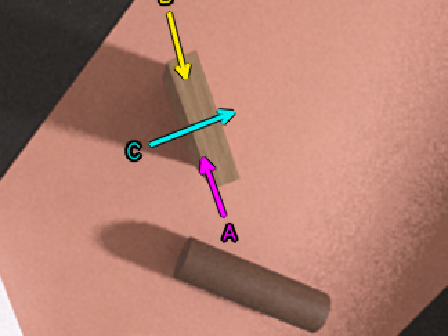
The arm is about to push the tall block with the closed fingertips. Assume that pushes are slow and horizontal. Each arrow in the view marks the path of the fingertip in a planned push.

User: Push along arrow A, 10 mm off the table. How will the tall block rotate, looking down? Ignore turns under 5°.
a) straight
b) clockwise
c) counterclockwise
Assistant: a
